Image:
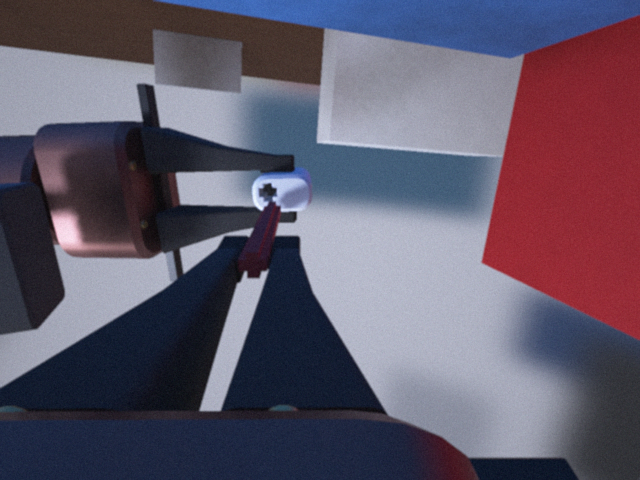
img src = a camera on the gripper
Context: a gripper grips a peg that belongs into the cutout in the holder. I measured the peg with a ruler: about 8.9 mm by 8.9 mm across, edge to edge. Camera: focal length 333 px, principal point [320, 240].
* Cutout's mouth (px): [267, 192]
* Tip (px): [272, 209]
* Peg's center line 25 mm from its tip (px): [268, 220]
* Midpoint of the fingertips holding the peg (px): [262, 245]
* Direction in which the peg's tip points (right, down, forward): [-0.06, -0.31, 0.95]

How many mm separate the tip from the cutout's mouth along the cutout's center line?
Unclear from nearly end-on: roughly 0 to 9 mm. A side view would settle it.
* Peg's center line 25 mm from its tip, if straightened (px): [267, 220]
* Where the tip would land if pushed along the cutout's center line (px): [273, 207]

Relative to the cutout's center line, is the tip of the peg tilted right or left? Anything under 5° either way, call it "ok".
ok

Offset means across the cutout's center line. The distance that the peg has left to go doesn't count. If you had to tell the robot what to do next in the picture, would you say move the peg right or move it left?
I'd say move it left.

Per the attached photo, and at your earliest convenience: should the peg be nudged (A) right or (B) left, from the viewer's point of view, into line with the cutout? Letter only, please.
B

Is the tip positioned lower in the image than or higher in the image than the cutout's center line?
Lower

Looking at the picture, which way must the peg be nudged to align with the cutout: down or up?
Up
